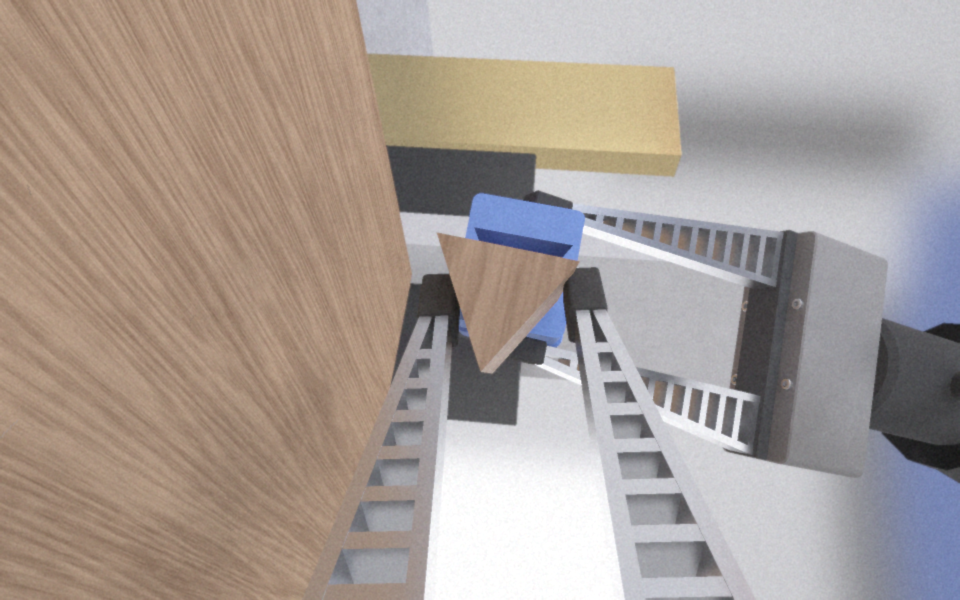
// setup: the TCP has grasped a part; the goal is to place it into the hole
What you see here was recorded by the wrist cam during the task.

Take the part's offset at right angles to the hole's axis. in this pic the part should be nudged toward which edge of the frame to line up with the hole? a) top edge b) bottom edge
a
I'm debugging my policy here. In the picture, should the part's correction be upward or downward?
Upward
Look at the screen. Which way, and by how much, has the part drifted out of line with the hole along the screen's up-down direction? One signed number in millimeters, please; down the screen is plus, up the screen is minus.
+18.6 mm
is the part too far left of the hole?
yes
